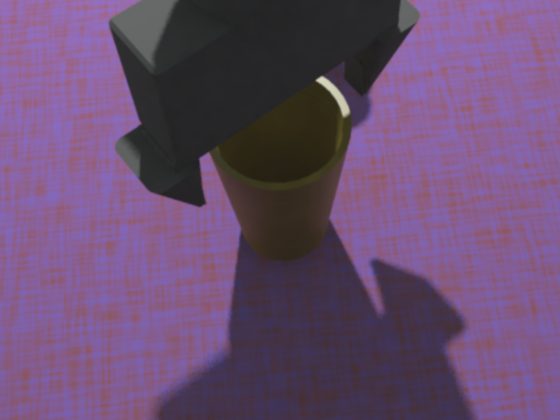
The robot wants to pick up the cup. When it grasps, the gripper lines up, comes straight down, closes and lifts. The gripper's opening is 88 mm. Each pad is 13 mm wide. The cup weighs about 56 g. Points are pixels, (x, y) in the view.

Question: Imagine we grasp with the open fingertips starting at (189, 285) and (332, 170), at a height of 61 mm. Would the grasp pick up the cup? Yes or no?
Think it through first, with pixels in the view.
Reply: Way in: a finger hits the cup at (342, 138).
Answer: No
